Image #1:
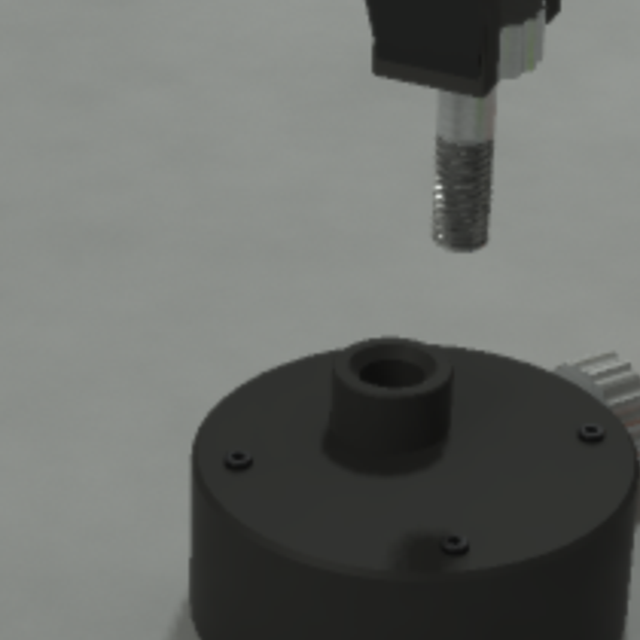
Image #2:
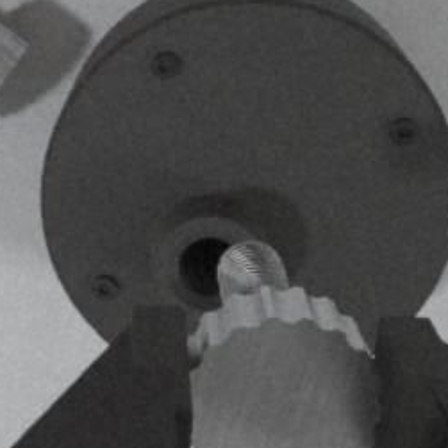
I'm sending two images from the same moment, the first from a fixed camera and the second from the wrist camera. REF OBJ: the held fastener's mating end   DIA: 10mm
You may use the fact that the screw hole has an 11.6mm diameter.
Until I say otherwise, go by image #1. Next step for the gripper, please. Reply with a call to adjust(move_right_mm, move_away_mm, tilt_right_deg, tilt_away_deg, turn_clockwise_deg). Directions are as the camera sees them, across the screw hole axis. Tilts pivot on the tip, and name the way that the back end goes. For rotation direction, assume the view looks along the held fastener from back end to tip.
adjust(-10.4, 9.4, 0, 3, 0)
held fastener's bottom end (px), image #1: [460, 239]
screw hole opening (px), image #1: [392, 365]
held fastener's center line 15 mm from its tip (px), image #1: [464, 160]
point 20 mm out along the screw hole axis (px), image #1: [397, 264]
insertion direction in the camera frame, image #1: [-0.09, 0.90, 0.42]
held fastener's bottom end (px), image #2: [250, 269]
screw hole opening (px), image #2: [209, 271]
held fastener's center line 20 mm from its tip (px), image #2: [262, 324]
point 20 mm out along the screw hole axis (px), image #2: [210, 318]
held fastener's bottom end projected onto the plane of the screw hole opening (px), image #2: [244, 204]
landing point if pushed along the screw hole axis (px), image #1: [451, 395]
